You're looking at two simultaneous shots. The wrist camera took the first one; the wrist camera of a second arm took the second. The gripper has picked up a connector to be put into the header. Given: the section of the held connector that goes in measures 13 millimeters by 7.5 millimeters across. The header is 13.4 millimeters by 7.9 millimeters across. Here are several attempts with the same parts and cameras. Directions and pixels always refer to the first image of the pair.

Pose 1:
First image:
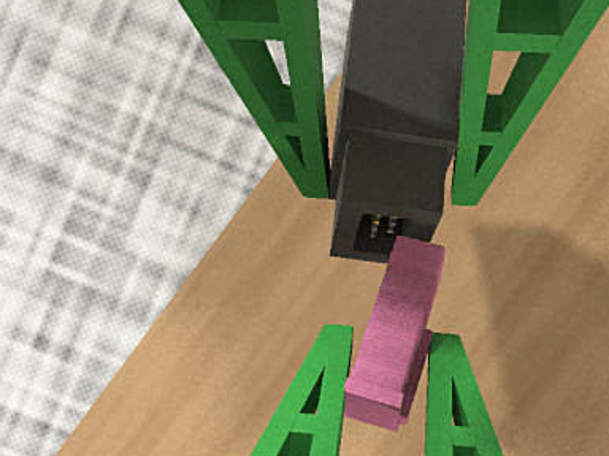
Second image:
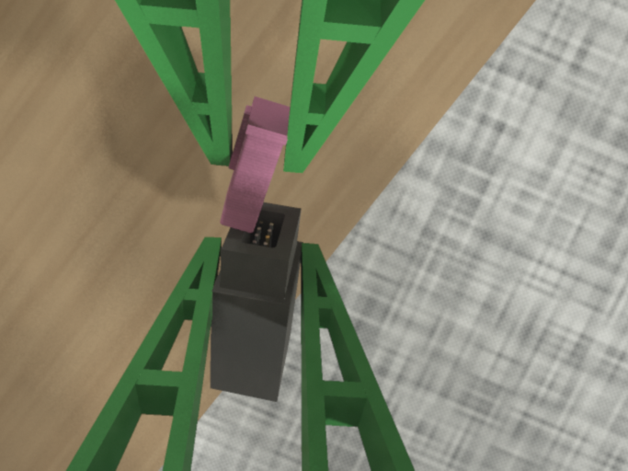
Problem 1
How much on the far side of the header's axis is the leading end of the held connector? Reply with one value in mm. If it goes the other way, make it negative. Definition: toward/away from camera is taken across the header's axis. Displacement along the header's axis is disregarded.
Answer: 1.2

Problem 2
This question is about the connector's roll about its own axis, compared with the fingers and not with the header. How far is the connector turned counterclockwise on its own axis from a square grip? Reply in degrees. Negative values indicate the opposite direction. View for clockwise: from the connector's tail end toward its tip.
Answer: 0
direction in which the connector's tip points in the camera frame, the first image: [0.29, -0.87, 0.40]

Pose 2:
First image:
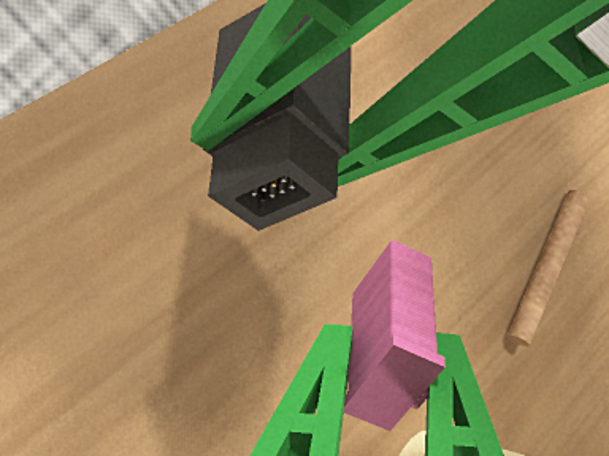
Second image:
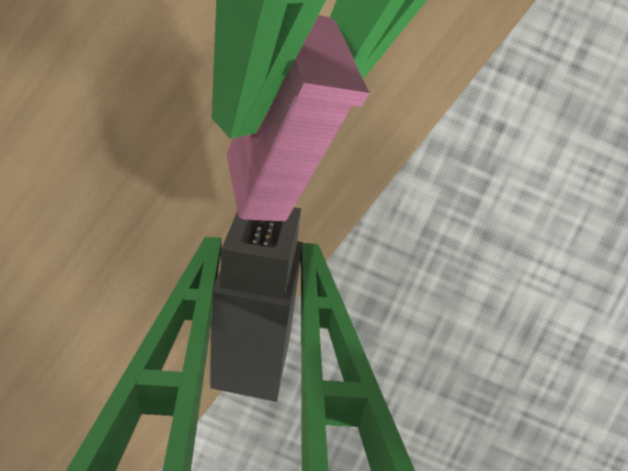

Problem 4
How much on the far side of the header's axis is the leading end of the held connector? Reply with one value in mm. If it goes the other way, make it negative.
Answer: -20.2

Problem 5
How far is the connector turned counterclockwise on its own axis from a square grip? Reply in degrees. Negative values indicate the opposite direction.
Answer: -27
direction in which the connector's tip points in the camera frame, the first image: [0.00, -0.59, 0.81]

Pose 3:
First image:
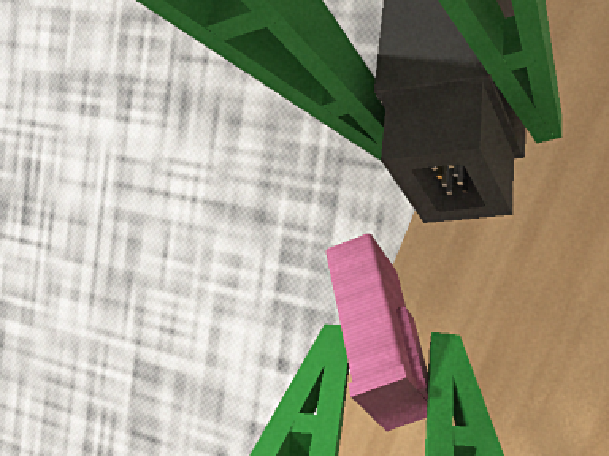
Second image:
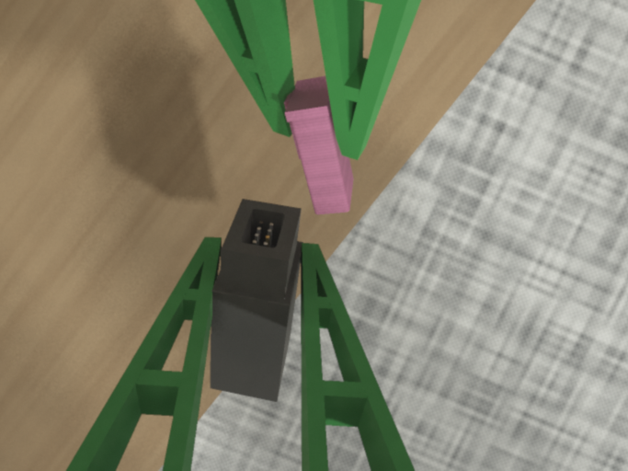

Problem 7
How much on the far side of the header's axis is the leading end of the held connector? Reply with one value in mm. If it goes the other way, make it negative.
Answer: 8.6

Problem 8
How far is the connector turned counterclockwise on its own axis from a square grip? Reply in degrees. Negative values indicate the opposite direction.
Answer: 22
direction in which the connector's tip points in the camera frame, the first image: [-0.21, -0.80, 0.57]
